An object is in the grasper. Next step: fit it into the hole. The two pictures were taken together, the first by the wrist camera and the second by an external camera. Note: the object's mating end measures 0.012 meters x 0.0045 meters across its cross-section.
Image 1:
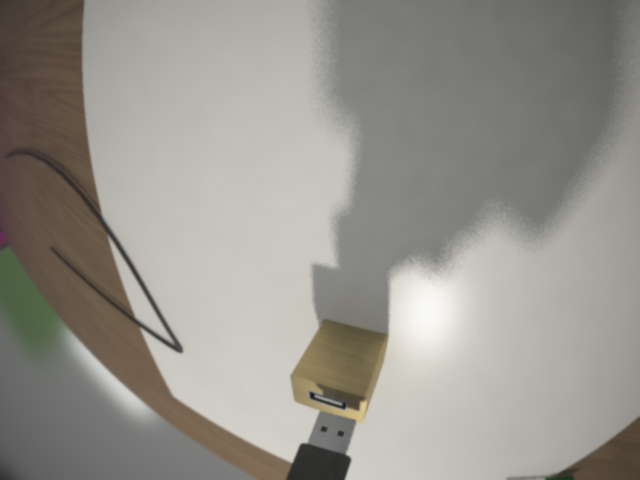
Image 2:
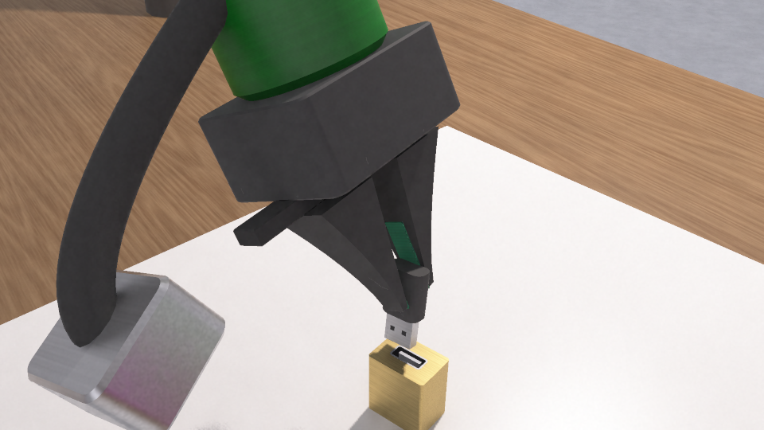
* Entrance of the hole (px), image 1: (327, 400)
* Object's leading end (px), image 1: (338, 417)
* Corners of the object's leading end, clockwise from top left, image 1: (319, 410), (356, 419), (356, 423), (320, 414)
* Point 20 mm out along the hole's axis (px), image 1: (301, 452)
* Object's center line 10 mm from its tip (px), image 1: (328, 445)
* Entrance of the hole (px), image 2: (408, 357)
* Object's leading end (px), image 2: (400, 341)
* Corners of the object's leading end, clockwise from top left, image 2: (383, 337), (390, 333), (416, 345), (409, 350)
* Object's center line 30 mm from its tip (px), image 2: (408, 270)
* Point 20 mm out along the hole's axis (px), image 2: (410, 316)
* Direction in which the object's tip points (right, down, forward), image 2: [-0.09, 0.92, 0.38]
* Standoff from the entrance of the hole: 4 mm
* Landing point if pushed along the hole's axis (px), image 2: (399, 349)
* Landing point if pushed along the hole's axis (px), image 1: (342, 407)
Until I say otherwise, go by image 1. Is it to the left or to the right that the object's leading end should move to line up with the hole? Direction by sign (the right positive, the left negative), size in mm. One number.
-5
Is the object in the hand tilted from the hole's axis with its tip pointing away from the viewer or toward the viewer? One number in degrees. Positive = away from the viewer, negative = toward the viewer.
-10.4
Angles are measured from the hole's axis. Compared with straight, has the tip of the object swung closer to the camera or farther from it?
closer
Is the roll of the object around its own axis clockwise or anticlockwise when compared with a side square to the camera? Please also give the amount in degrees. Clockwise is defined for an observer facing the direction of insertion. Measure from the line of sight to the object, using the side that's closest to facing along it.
Anticlockwise, 7.7°
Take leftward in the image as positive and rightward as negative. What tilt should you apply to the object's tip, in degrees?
-5.0°
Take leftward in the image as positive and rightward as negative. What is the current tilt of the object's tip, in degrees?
5.0°
